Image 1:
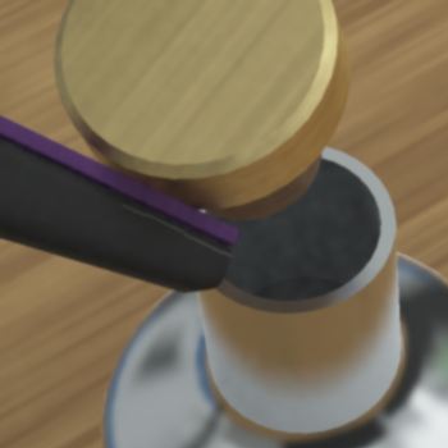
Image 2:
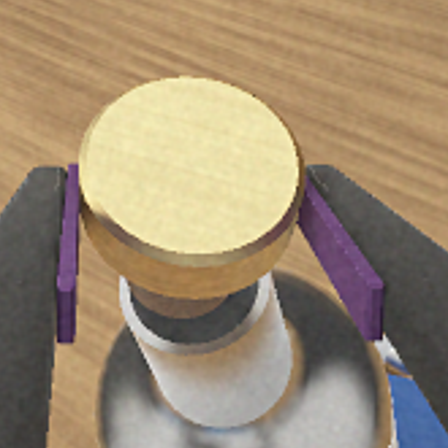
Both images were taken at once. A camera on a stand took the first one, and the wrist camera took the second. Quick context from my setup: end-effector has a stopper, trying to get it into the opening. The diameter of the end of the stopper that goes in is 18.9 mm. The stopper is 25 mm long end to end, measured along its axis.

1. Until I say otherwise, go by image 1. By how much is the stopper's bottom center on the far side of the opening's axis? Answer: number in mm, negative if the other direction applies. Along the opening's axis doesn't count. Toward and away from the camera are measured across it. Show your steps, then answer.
Image 1: bottom at (248, 151), opening at (291, 225)
Image 2: bottom at (179, 265), opening at (193, 282)
Let g be the gap along the axis, d the offset away from image 1's camera, and s the offset to the right in image 1
s ≈ -3.5 mm
In image 1 it looks 8.0 mm out along the axis: 0.57 g + 0.82 d + 0.01 s = 8.0
In image 2 it looks -1.0 mm across the axis (right is positive): -0.98 d - 0.18 s = -1.0
Solving: g = 11.7 mm, d = 1.7 mm
So: 1.7
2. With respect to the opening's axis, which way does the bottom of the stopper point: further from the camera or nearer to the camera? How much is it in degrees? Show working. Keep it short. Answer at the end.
Bottom at (248, 151)
20 mm back along its center line: (205, 66)
If it were straight, that would be at (232, 24)
The difference has a component of 34.5 px nearer to the camera
At about 8.2 px/mm, that's 34.5 / 8.2 = 4.2 mm
Its top leans asin(4.2 / 20) = 12° that way, so its bottom points further from the camera
So: further, 12°
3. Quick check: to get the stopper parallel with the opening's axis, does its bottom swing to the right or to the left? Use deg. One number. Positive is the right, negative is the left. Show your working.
Bottom at (248, 151)
20 mm back along its center line: (205, 66)
If it were straight, that would be at (232, 24)
The difference has a component of 31.1 px to the left
At about 10.69 px/mm, that's 31.1 / 10.69 = 2.9 mm
Its top leans asin(2.9 / 20) = 8° that way, so its bottom points to the right
So: -8
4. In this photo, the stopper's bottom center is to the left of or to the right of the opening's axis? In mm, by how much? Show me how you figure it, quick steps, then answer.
Bottom at (248, 151), opening at (291, 225)
Gap along the axis ≈ 11.7 mm
Pushed straight in, it lands at (257, 217)
Its miss has a component of 32.8 px to the left
Scale that way ≈ 9.4 px/mm
Offset = 32.8 / 9.4 = 3.5 mm
So: left, 3.5 mm
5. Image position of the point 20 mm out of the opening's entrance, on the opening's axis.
(279, 110)
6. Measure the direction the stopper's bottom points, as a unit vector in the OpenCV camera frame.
[0.07, 0.33, 0.94]
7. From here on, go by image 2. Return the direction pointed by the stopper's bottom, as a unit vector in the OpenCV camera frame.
[0.00, 0.68, 0.73]
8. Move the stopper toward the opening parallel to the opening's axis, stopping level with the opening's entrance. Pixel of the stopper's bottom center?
(195, 306)
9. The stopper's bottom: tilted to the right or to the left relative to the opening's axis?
left
